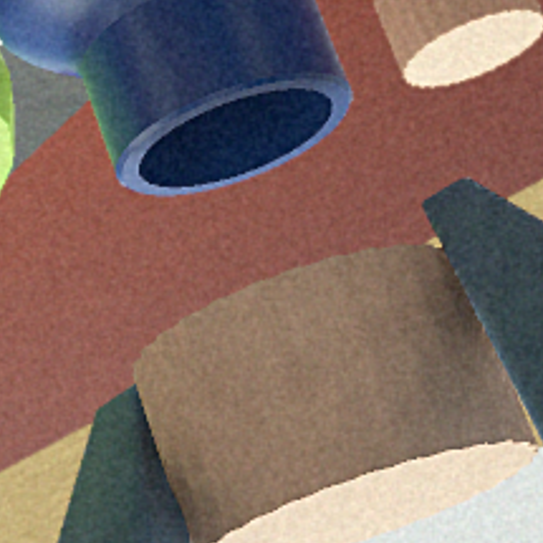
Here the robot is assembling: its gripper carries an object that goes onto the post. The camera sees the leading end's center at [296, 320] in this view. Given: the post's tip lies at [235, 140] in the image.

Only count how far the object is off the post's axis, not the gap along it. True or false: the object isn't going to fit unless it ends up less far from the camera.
True

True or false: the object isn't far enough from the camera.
False

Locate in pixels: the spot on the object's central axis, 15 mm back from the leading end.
[366, 508]

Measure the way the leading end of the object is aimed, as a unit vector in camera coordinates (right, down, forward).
[-0.28, -0.89, 0.35]

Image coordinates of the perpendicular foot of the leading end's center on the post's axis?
[300, 314]

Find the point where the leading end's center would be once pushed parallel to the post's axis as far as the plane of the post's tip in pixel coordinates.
[231, 146]
